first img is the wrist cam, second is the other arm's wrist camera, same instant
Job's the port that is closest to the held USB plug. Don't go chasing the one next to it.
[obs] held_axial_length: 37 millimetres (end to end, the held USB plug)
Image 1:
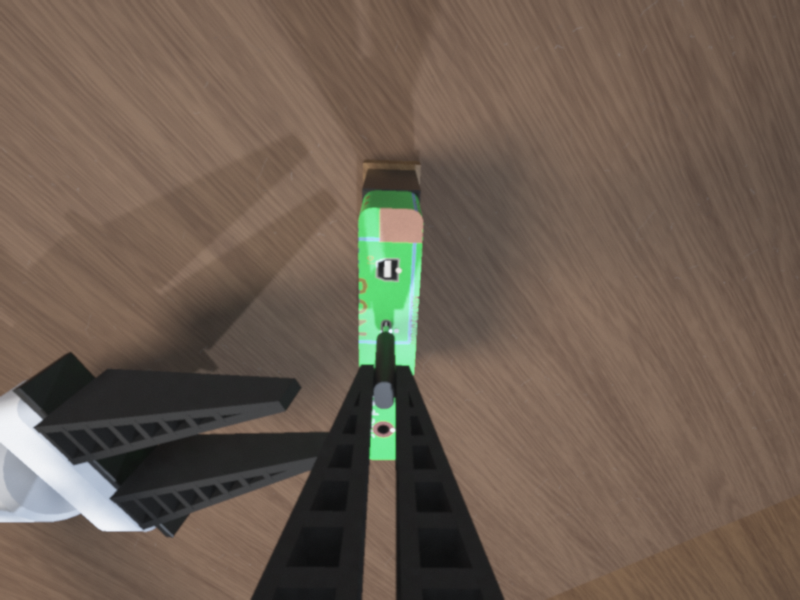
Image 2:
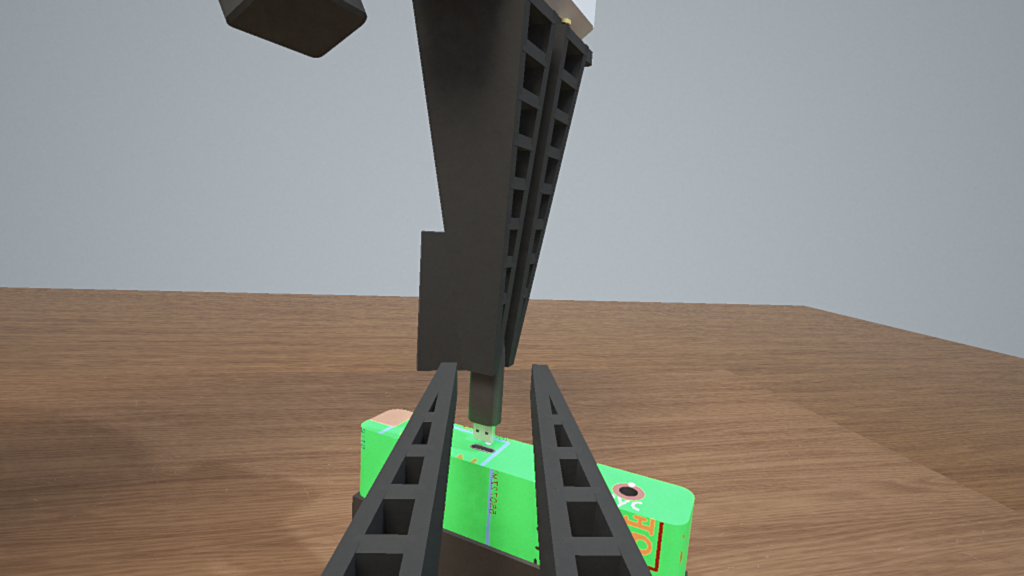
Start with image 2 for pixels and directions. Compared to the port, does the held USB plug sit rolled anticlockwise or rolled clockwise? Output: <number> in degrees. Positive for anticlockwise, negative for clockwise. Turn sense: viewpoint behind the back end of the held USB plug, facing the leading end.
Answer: 0
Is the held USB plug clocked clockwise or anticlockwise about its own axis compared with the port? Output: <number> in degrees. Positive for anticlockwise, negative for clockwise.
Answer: 0
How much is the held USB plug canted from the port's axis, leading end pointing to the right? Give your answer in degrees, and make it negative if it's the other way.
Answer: 0
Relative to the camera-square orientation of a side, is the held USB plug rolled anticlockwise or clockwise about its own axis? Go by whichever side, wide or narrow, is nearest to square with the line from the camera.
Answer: clockwise
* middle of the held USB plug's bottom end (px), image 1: (385, 334)
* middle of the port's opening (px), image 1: (386, 330)
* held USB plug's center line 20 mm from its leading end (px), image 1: (385, 364)
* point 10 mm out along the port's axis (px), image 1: (385, 343)
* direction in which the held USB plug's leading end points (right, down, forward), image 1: [-0.02, -0.45, 0.89]
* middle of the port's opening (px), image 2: (482, 448)
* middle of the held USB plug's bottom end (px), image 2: (483, 439)
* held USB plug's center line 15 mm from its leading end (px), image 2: (485, 399)
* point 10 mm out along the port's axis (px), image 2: (484, 422)
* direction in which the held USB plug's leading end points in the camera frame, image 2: [-0.06, 0.99, 0.14]
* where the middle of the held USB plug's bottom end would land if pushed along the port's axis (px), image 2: (482, 448)
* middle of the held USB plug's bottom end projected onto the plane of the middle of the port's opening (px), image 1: (386, 330)
